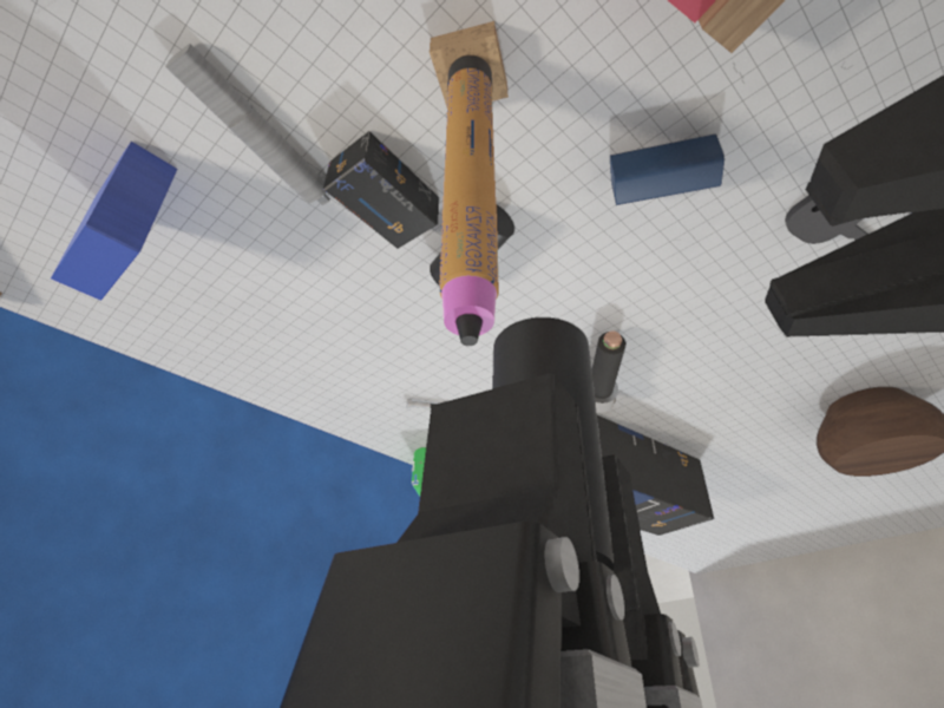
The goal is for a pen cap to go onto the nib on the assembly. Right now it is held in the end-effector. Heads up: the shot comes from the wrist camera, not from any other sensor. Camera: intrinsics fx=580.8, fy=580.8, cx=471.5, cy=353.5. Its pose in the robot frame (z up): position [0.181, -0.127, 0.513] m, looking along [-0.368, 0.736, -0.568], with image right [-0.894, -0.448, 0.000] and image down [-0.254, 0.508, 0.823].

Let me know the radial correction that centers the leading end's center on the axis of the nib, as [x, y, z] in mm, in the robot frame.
[5.4, 19.1, 0.0]

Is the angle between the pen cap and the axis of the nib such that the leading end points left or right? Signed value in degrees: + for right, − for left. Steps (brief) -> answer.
Leading end at (540, 348)
10 mm back along its center line: (542, 391)
If it were straight, that would be at (544, 394)
The difference has a component of 2.1 px left
At about 5.74 px/mm, that's 2.1 / 5.74 = 0.4 mm
Its back end leans asin(0.4 / 10) = 2° that way, so its leading end points right
Final answer: 2

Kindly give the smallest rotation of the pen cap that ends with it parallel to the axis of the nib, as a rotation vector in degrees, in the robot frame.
[-3, -4, 0]

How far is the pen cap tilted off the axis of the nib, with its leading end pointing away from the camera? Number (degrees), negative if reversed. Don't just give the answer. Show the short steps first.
Leading end at (540, 348)
10 mm back along its center line: (542, 391)
If it were straight, that would be at (544, 394)
The difference has a component of 2.5 px towards the camera
At about 2.93 px/mm, that's 2.5 / 2.93 = 0.9 mm
Its back end leans asin(0.9 / 10) = 5° that way, so its leading end points away from the camera
Final answer: 5

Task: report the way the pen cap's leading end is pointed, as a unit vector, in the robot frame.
[-0.07, 0.05, -1.00]

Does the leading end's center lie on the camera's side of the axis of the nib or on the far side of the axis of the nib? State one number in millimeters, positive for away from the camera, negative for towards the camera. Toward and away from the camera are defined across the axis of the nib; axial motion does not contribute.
-13.8

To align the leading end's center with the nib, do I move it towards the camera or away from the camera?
away

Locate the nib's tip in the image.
(469, 341)

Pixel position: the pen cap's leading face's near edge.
(542, 315)

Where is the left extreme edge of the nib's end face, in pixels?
(460, 341)

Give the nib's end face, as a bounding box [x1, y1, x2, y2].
[460, 336, 477, 346]

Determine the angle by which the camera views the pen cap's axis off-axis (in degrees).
50°

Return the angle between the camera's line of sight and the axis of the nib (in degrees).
54°

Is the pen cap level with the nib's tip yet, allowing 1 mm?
no

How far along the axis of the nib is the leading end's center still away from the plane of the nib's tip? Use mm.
12.1 mm

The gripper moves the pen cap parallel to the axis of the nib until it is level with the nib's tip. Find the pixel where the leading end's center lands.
(536, 297)

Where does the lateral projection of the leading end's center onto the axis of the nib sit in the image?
(468, 388)

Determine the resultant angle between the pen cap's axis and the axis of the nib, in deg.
5°
